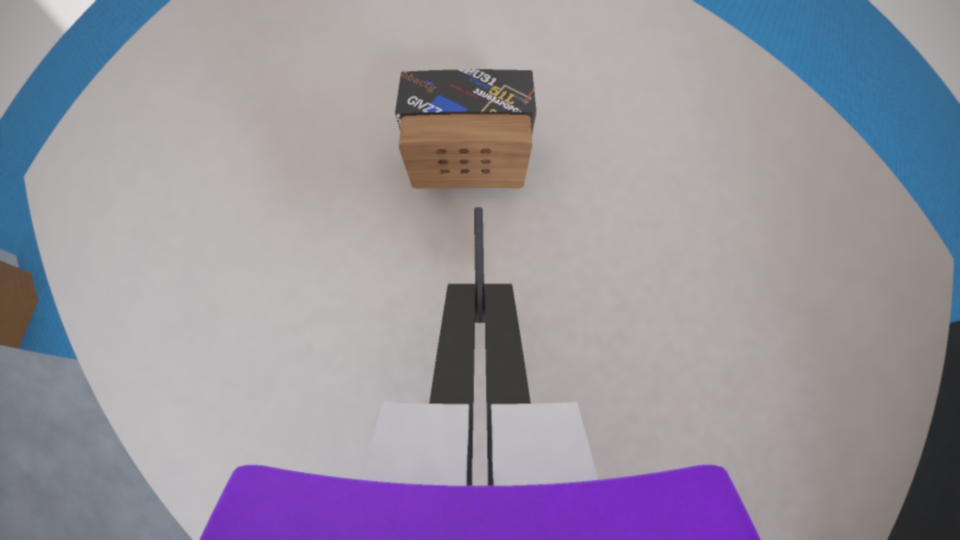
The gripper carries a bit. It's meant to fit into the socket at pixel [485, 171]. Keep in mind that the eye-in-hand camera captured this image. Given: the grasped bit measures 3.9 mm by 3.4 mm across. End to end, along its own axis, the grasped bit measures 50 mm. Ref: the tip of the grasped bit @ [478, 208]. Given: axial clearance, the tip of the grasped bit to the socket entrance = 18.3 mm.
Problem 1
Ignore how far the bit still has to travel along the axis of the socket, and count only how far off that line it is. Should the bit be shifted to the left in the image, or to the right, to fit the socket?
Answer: It should be shifted to the right.
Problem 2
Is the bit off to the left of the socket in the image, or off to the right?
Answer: It's off to the left.
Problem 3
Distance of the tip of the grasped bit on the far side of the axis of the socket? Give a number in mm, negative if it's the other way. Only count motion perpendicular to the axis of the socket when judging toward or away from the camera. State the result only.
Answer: 0
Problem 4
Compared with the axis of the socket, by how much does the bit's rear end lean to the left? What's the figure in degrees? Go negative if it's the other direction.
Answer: -1
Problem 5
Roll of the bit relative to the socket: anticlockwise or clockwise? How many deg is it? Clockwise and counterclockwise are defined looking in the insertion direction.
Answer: Can't tell exactly from this view: probably between 10° clockwise and 42° anticlockwise. A closer look or another angle would help.
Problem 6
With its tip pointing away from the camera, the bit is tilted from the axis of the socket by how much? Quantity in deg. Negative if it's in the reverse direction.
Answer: -4
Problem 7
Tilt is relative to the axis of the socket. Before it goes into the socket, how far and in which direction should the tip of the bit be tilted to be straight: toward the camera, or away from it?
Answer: 4° away from the camera
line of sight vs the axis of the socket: 60°
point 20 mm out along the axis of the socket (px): [485, 211]
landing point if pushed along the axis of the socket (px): [478, 171]
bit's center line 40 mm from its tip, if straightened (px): [478, 298]
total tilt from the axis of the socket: 4°
